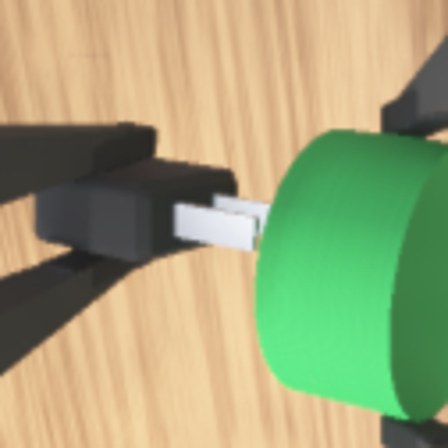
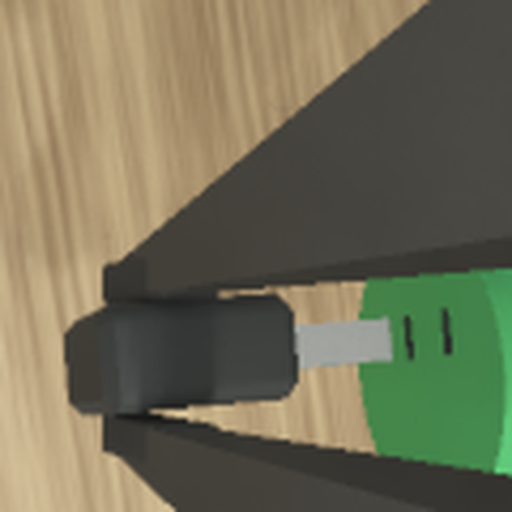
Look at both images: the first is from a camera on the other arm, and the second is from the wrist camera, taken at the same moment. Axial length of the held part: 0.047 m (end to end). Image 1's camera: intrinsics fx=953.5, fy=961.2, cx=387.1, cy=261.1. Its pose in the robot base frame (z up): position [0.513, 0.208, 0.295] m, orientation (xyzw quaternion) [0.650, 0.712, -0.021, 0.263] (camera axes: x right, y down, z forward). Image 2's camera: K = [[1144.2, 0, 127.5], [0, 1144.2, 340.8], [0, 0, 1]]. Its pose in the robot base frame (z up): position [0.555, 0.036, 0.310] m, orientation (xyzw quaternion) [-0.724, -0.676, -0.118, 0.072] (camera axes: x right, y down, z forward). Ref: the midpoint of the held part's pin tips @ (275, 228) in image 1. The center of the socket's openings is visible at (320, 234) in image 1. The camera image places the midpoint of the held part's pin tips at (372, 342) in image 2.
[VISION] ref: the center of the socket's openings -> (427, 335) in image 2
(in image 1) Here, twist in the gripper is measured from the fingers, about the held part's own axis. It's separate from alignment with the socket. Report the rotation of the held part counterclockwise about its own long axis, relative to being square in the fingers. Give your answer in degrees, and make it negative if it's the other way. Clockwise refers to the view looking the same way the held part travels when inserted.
4
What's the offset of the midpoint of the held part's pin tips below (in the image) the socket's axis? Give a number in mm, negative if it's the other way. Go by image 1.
0.4
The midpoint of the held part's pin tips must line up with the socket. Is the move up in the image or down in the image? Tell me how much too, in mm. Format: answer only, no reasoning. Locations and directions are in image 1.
0.4 mm up
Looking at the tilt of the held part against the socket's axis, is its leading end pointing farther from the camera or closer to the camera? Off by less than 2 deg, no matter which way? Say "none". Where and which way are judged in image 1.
none
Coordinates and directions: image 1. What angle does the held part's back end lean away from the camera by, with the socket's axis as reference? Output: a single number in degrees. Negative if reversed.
0
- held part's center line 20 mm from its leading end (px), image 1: (189, 213)
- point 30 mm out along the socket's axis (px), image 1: (188, 211)
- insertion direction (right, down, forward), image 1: [0.90, 0.17, -0.41]
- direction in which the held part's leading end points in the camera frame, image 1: [0.90, 0.17, -0.41]
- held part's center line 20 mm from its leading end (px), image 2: (252, 351)
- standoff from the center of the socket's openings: 9.6 mm
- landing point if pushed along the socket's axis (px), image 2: (427, 337)
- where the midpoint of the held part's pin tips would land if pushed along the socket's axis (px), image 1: (320, 236)
